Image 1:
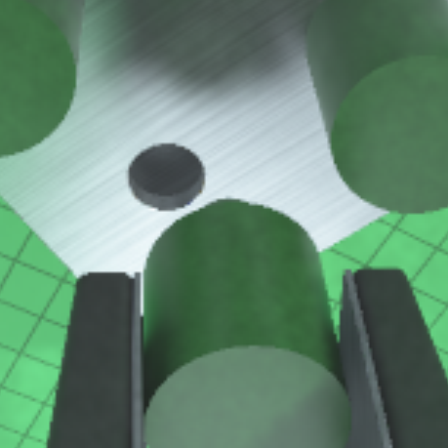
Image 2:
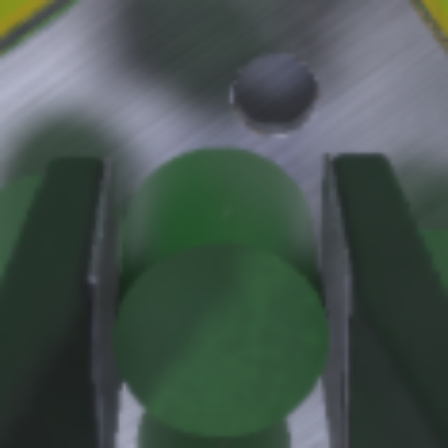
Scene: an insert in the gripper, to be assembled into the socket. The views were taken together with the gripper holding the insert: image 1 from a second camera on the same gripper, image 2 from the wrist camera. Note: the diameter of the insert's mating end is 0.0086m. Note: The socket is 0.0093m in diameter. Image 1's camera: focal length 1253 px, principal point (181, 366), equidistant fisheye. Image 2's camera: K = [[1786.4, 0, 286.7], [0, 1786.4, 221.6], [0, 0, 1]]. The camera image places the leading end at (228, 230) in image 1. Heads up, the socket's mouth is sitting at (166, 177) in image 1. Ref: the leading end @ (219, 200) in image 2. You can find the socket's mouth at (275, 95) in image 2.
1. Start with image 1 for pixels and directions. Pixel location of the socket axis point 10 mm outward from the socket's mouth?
(167, 222)
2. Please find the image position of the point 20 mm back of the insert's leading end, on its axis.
(240, 346)
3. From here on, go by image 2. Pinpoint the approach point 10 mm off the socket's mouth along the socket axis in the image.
(278, 126)
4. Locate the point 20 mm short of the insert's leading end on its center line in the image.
(220, 285)
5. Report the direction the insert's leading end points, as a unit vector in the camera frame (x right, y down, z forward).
[-0.04, -0.39, 0.92]
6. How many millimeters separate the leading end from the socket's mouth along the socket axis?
19 mm
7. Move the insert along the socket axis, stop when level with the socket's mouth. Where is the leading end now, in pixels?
(218, 135)
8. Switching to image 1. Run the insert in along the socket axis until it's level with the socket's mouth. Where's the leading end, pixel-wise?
(218, 144)
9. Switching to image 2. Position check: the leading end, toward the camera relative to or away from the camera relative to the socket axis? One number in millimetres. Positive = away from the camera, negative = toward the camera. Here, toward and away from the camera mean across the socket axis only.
4
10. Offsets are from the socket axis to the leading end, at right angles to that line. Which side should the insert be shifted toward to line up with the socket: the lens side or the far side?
the lens side
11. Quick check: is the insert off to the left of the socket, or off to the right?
It's off to the left.
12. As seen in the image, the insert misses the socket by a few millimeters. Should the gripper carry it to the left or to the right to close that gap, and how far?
To the right, 7 mm
